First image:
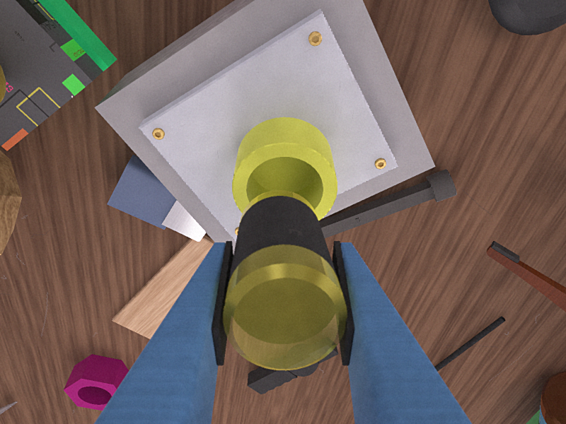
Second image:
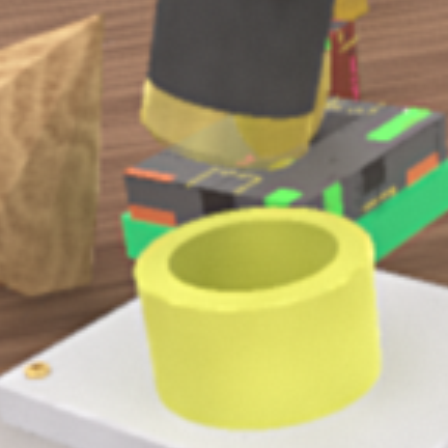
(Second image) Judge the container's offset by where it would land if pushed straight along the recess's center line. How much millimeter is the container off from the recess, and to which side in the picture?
2.4 mm to the left
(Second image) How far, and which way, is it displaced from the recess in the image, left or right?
2.4 mm left
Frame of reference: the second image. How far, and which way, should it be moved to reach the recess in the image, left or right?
2.4 mm right
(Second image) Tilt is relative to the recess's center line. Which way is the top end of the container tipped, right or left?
It's tipped right.
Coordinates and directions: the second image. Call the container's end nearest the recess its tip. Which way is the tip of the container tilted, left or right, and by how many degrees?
Left, 17 degrees
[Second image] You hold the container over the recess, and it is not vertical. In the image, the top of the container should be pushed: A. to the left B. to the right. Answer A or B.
A
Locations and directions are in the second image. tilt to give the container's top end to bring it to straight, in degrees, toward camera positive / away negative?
+3°
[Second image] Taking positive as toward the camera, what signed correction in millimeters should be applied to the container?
+1.3 mm
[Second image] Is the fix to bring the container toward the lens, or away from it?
Toward the lens, 1.3 mm.
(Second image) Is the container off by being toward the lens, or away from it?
Away from the lens, 1.3 mm.
